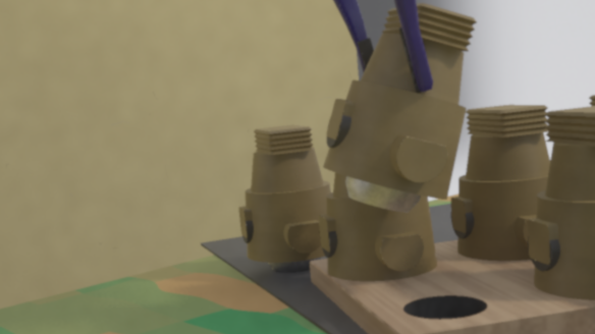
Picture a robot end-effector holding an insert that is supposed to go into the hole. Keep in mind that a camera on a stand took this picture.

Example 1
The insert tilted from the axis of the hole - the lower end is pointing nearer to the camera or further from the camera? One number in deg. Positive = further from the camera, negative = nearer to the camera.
-4
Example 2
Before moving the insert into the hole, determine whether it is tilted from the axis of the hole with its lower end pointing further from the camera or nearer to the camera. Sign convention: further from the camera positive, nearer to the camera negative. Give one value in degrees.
-4
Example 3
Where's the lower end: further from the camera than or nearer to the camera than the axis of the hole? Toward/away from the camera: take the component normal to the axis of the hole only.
further
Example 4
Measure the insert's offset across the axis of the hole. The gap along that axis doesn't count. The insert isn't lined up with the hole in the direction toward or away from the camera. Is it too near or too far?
Too far
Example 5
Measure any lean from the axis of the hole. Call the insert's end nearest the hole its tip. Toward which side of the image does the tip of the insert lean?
Left
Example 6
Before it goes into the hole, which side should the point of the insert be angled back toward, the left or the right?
It should be angled back toward the right.
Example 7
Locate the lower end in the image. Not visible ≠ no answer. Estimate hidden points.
(378, 204)
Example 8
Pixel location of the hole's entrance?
(444, 306)
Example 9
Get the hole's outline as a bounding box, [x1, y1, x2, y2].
[403, 295, 487, 319]
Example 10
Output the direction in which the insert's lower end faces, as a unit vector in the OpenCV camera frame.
[-0.24, 0.96, 0.16]
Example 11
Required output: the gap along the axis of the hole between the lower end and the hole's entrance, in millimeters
30.9
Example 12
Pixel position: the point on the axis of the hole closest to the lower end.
(438, 209)
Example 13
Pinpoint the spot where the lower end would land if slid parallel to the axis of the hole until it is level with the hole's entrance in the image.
(385, 294)
